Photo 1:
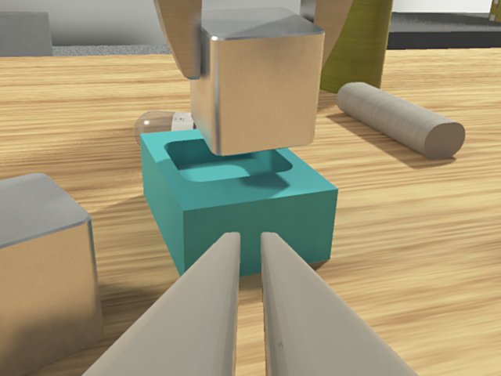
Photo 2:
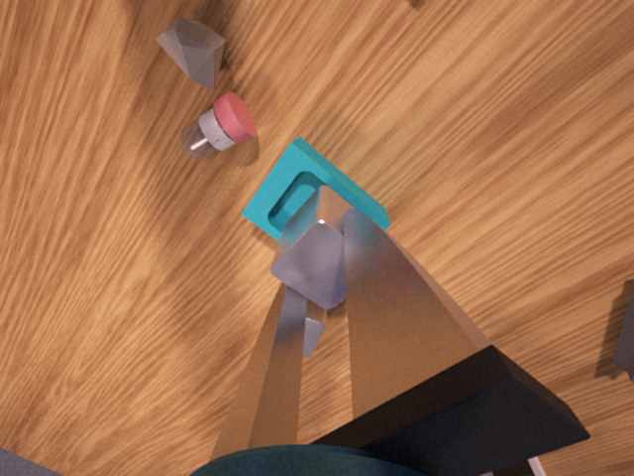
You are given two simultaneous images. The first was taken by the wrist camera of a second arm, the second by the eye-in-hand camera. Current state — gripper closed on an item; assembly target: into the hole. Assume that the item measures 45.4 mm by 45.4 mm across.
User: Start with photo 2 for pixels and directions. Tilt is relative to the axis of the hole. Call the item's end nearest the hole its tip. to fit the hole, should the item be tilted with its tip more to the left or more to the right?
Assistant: right
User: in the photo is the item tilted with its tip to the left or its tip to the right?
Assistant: left
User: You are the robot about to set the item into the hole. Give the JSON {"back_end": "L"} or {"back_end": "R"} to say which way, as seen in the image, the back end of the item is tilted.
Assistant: {"back_end": "R"}
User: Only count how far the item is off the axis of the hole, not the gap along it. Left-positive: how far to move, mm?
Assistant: 12.9 mm
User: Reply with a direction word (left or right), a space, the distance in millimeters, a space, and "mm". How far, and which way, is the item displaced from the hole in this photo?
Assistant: right 12.9 mm
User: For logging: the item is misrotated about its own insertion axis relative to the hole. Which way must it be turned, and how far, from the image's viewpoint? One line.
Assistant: counterclockwise 2 degrees
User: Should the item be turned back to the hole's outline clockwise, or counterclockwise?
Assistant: counterclockwise
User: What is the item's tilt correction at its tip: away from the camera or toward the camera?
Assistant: The tip needs 5° away from the camera.
